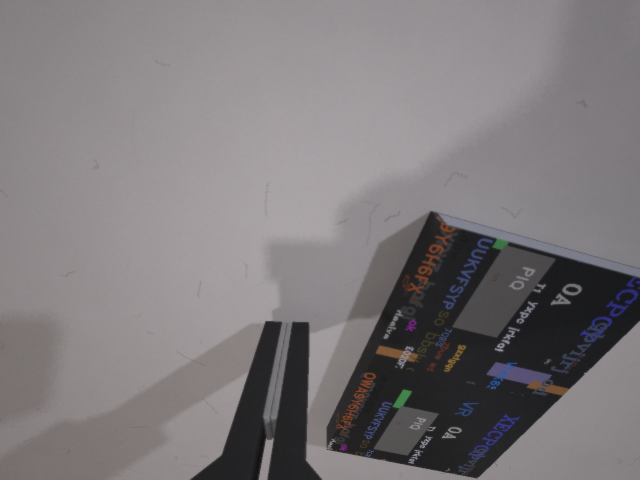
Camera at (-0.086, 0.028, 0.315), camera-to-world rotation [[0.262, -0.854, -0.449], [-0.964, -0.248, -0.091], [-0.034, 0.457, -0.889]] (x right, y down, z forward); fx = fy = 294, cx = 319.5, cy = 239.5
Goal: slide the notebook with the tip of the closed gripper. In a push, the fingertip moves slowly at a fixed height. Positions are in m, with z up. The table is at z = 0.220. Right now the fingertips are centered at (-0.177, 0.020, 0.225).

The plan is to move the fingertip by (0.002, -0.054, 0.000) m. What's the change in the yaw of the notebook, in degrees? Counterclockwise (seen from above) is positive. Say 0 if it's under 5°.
0

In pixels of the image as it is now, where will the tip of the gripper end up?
(411, 356)
